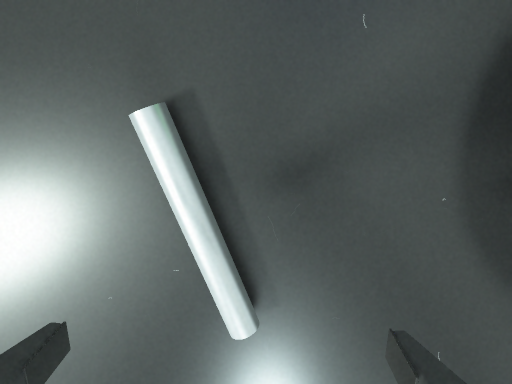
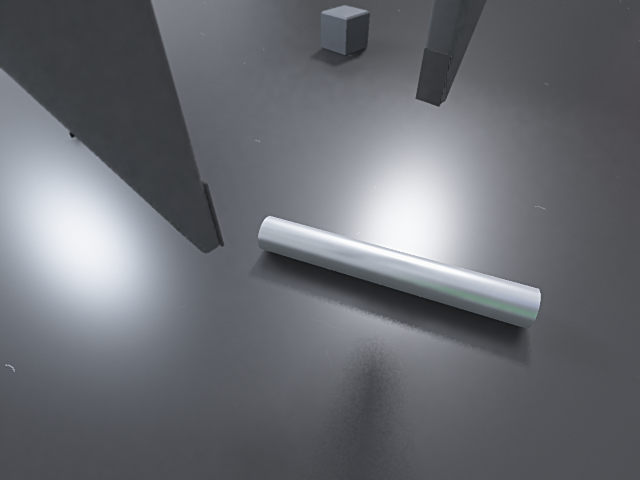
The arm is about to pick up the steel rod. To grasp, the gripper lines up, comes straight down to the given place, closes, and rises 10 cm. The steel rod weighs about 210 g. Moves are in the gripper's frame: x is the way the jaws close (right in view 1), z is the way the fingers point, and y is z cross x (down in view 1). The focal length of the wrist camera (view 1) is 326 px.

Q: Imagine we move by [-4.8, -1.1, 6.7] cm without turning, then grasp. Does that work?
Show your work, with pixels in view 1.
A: Open fingertips: [46, 223] and [245, 227]
Their height above the table: 0.4 cm
Way in: clear.
The fingers overlap it by 1.3 cm from their tips.
Width at the pads: 1.8 cm
Once gripped, the pads press on it head-on.
Weight: about 210 g
Center of mass: [200, 228], 0.1 cm horizontally from the middle of where it's gripped
The pads can hold that.
Answer: Yes

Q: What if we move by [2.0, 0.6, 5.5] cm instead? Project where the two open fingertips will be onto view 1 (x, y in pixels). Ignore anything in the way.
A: [174, 267] and [384, 271]
